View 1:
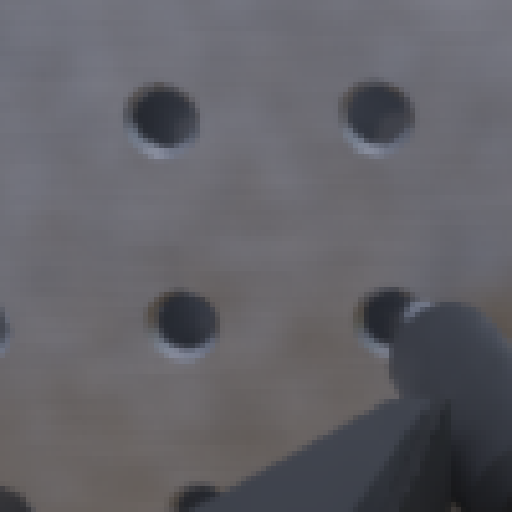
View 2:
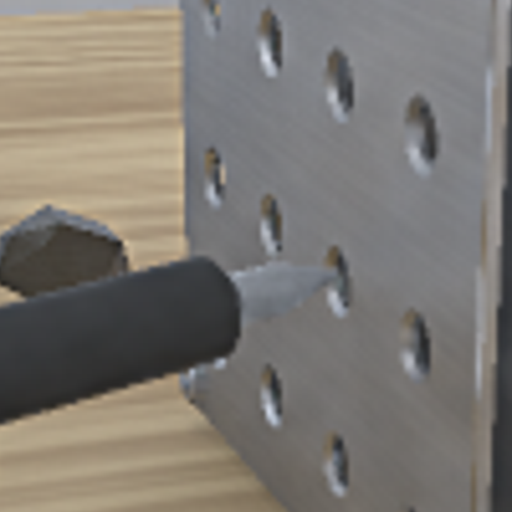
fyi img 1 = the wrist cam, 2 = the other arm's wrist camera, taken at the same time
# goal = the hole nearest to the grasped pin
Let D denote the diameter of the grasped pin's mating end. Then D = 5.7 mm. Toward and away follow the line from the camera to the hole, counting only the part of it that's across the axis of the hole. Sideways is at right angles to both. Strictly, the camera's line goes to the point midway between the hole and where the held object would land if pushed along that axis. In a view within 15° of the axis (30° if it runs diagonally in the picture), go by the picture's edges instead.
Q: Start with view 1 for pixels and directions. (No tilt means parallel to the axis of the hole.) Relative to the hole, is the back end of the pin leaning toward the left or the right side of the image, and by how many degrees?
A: Toward the right side, 17 degrees
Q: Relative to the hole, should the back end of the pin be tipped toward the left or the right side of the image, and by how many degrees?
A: Toward the left side, 17 degrees
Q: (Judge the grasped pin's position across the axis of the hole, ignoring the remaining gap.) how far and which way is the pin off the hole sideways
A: 1.3 mm right
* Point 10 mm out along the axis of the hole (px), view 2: [253, 291]
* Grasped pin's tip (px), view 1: [413, 306]
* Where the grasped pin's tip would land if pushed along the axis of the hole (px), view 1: [415, 303]
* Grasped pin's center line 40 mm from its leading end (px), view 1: [497, 437]
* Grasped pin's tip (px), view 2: [336, 272]
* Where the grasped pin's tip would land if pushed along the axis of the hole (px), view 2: [347, 271]
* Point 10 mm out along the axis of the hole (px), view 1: [371, 351]
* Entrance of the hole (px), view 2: [337, 281]
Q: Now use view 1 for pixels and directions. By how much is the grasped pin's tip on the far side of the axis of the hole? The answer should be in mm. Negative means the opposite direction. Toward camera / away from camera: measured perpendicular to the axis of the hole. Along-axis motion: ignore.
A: -3.3
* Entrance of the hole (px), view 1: [390, 322]
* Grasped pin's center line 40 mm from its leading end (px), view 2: [32, 356]
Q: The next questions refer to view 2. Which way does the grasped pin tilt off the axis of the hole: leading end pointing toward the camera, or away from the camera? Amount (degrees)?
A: Away, 19 deg
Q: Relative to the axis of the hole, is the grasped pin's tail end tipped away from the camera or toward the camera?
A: Toward
